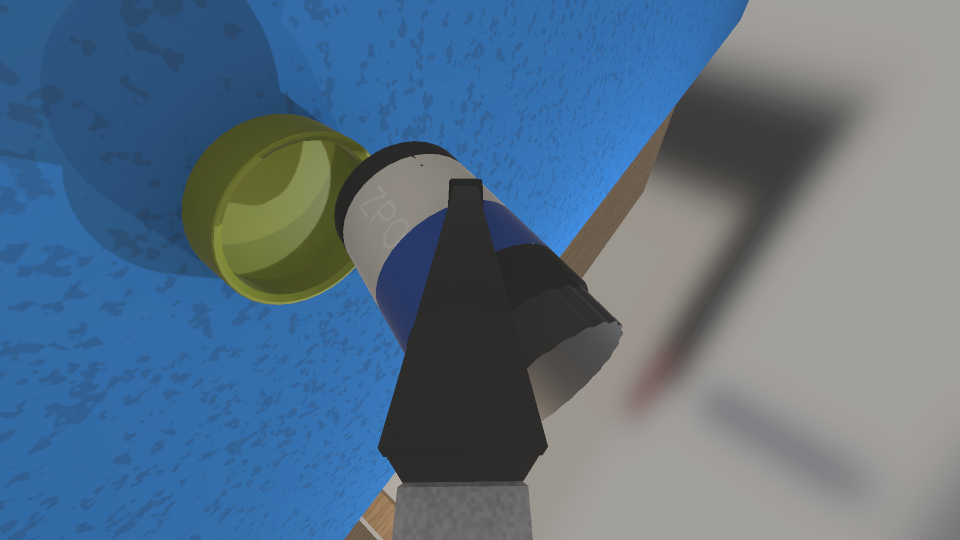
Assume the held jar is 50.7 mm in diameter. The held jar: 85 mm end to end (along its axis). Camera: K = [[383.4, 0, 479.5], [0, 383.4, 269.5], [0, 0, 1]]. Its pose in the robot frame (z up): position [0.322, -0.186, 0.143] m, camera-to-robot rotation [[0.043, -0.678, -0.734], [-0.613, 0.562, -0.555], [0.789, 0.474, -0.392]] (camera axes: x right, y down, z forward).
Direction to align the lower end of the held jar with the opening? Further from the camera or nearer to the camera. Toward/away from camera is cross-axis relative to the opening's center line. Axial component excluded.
Nearer

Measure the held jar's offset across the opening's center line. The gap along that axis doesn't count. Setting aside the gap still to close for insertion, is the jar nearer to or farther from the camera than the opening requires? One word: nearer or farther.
farther
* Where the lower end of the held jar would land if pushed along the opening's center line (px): x=373, y=187

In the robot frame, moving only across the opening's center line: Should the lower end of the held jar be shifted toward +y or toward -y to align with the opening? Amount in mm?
27.0 mm +y
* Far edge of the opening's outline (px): x=363, y=249
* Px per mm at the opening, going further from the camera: 2.3
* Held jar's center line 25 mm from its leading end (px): x=434, y=245

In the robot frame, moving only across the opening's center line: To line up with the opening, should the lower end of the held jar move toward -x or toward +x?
-x
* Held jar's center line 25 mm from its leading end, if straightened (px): x=454, y=234

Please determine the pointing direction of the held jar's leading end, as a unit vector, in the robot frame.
[0.00, -0.34, -0.94]

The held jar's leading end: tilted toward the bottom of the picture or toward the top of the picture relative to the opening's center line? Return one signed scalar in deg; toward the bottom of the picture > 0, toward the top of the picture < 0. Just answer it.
-16.3

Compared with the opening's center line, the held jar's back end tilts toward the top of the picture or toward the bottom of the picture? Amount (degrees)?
16.3° down
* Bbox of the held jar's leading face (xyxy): [339, 144, 457, 254]
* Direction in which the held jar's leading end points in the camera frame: [-0.53, -0.64, 0.55]

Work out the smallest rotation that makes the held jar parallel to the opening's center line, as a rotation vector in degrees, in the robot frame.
[20, 0, 0]
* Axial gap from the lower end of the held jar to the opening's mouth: 15.8 mm
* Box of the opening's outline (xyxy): [225, 142, 378, 296]

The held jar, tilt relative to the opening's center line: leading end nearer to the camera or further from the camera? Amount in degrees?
11.3° further
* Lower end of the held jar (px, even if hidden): x=402, y=204
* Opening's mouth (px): x=314, y=225
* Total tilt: 19.8°
